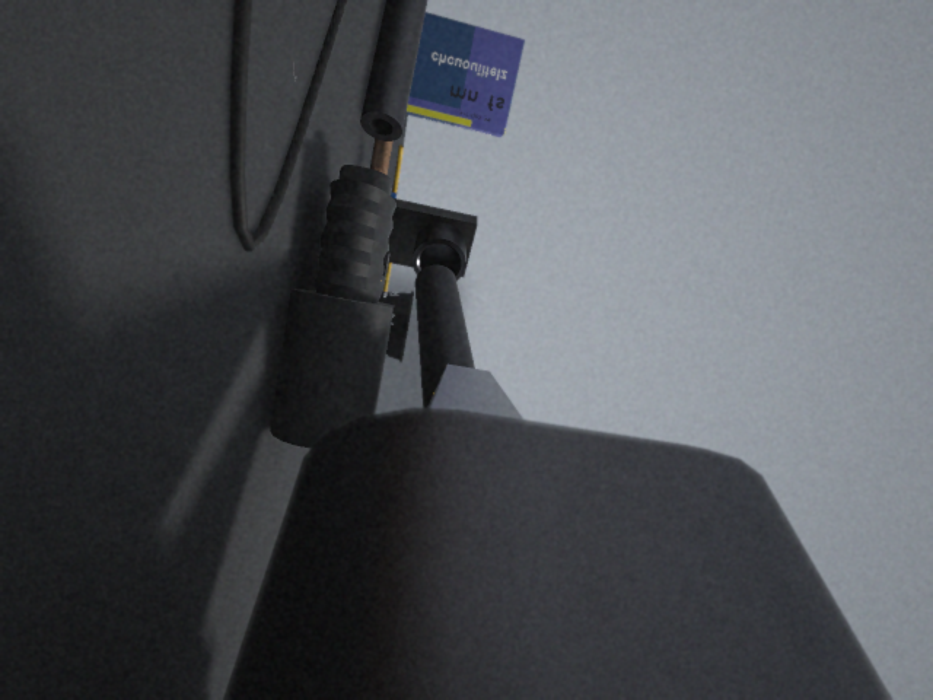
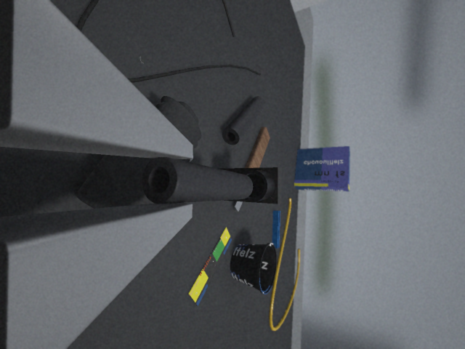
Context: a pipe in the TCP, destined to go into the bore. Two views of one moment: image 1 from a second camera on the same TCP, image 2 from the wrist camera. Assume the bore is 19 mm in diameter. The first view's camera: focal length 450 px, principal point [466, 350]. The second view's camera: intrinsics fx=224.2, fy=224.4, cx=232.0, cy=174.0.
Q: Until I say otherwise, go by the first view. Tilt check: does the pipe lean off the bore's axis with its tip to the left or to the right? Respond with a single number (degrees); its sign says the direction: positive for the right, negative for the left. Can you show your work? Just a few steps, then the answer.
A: Tip at [435, 283]
50 mm back along its center line: [445, 354]
If it were straight, that would be at [428, 359]
The difference has a component of 16.5 px to the right
At about 2.83 px/mm, that's 16.5 / 2.83 = 5.8 mm
Its tail end leans asin(5.8 / 50) = 7° that way, so its tip points to the left
Final answer: -7
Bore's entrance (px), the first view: [439, 263]
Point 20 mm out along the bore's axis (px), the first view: [437, 286]
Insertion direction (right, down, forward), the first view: [0.00, -0.65, 0.76]
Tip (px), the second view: [241, 186]
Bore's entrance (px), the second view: [252, 185]
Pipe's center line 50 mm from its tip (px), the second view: [206, 183]
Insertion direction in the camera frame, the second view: [0.50, 0.02, 0.86]
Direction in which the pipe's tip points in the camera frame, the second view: [0.40, 0.08, 0.91]
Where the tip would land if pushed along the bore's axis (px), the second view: [251, 185]
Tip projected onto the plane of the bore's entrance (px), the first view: [437, 263]
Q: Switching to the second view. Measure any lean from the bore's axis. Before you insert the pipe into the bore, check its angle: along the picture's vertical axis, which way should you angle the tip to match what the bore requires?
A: Up
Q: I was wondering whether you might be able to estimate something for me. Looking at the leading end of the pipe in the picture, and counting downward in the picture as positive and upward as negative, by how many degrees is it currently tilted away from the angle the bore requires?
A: +3°
